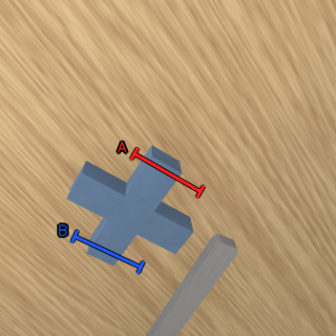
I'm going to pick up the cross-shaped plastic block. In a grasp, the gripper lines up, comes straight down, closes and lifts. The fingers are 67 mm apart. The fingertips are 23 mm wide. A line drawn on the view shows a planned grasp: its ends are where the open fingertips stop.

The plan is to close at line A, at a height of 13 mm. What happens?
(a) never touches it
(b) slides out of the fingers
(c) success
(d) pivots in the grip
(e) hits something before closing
c
